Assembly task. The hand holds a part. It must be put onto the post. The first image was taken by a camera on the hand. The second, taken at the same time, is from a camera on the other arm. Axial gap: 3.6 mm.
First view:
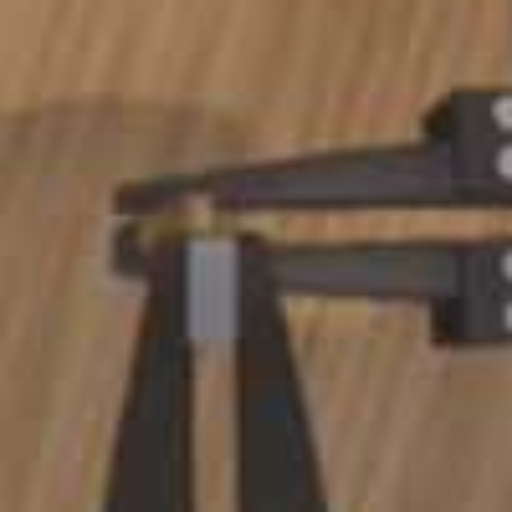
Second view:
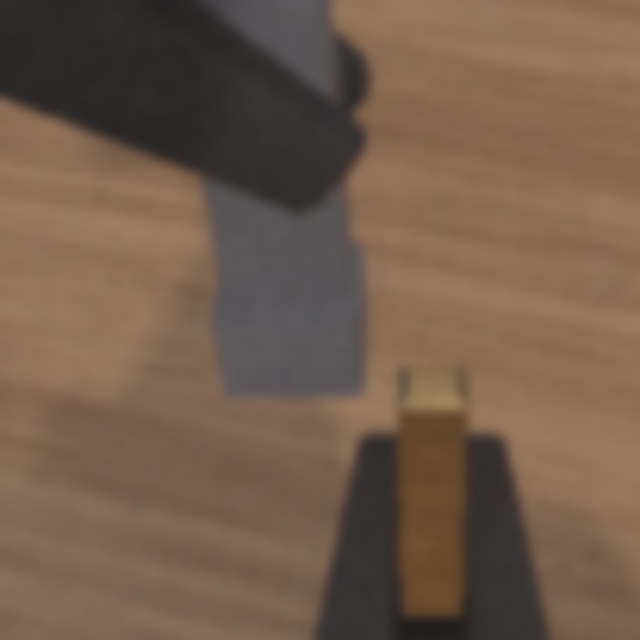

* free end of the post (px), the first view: (203, 215)
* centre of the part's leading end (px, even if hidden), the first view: (212, 291)
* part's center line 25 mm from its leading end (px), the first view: (212, 290)
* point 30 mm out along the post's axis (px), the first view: (257, 189)
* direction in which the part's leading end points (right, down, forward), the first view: [0.01, 0.02, 1.00]
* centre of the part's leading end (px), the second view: (298, 359)
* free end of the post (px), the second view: (432, 382)
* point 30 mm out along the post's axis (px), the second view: (432, 136)
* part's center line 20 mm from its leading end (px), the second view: (273, 158)
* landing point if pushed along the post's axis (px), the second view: (301, 383)
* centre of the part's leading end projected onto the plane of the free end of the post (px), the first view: (206, 292)

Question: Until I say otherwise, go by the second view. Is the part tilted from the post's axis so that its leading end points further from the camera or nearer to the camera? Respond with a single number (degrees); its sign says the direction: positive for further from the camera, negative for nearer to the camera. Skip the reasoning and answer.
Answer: -13.3

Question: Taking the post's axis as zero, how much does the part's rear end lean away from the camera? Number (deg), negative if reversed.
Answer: 13.3
